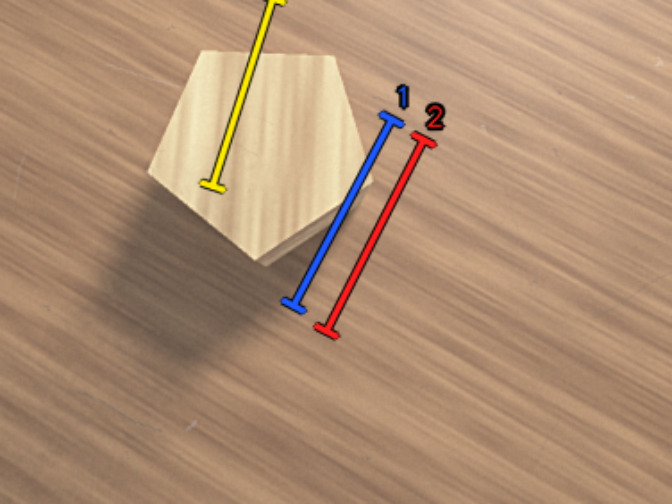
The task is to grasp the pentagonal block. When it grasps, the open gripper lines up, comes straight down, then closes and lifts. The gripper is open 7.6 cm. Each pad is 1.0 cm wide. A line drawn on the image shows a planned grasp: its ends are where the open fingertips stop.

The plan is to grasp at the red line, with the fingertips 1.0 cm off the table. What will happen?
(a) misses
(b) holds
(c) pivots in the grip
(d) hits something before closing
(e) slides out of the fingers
a
